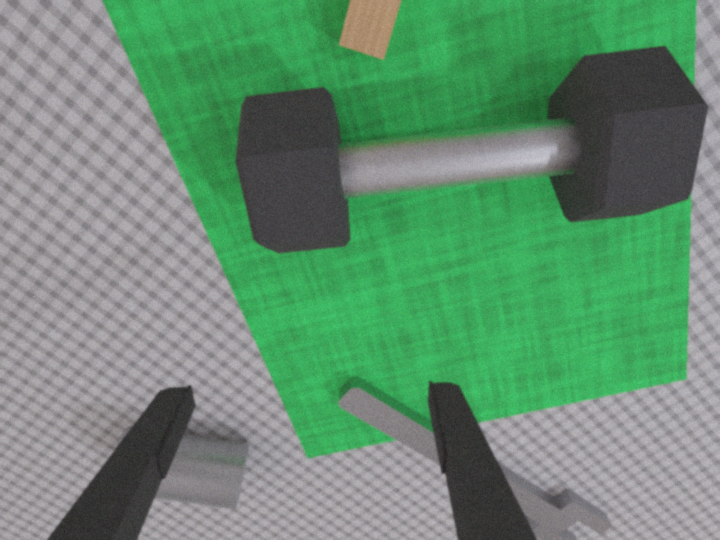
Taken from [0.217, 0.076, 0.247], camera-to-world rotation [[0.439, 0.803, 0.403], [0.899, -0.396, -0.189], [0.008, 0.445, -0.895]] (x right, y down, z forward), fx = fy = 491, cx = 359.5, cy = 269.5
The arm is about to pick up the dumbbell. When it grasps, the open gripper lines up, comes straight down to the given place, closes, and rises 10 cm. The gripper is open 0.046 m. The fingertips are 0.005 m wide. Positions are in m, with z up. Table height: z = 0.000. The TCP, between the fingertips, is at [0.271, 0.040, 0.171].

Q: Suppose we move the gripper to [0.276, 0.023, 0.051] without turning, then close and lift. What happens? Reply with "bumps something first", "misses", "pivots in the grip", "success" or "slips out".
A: slips out

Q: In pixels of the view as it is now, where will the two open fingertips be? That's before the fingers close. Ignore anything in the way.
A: [248, 227] and [356, 225]

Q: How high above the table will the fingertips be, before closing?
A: 0.051 m
